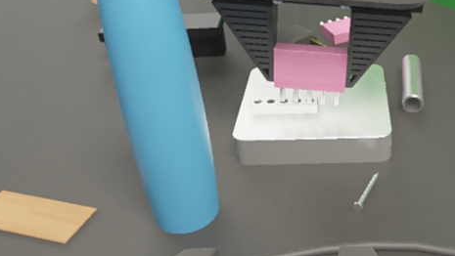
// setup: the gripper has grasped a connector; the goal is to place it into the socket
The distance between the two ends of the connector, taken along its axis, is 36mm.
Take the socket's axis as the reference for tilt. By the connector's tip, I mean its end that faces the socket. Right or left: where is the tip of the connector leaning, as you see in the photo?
left

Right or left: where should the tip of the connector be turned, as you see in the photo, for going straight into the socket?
right

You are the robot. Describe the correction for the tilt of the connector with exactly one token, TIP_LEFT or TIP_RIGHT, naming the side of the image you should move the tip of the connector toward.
TIP_RIGHT

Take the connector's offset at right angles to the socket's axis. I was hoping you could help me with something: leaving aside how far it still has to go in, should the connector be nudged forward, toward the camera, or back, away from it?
back

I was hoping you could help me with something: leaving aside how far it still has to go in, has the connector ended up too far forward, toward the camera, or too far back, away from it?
forward

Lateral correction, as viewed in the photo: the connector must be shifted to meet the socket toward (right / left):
Left
